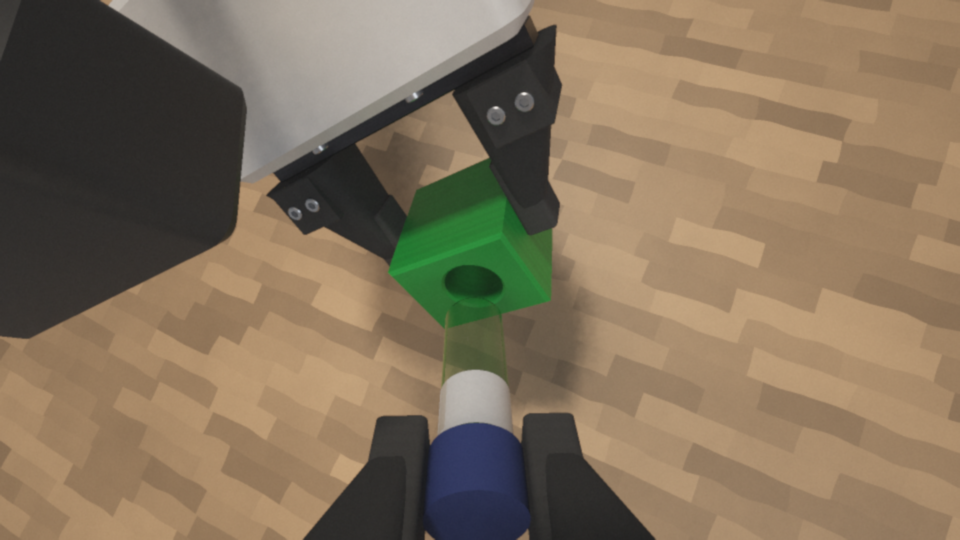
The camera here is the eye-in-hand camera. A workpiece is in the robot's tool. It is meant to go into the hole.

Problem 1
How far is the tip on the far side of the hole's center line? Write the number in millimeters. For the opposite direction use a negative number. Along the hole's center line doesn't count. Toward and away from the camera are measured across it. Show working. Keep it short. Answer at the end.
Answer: Tip at (474,318), hole at (473,287)
Gap along the axis ≈ 16.3 mm
Pushed straight in, it lands at (480,276)
Its miss has a component of 11.7 px toward the camera
Scale that way ≈ 2.07 px/mm
Offset = 11.7 / 2.07 = 5.7 mm
=> -5.7
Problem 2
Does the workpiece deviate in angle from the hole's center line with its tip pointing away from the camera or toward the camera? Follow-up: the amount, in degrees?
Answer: away, 16°
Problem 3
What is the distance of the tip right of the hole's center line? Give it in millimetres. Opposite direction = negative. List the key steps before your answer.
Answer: Tip at (474,318), hole at (473,287)
Gap along the axis ≈ 16.3 mm
Pushed straight in, it lands at (480,276)
Its miss has a component of 5.7 px right
Scale that way ≈ 3.17 px/mm
Offset = 5.7 / 3.17 = 1.8 mm
=> 1.8
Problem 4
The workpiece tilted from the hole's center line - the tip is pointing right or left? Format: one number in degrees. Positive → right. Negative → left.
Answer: -6
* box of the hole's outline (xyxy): [444, 266, 502, 305]
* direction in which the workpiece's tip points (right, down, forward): [-0.02, -0.54, 0.84]
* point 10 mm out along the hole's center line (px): (468,311)
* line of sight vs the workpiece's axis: 38°
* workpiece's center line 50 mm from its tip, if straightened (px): (444,503)
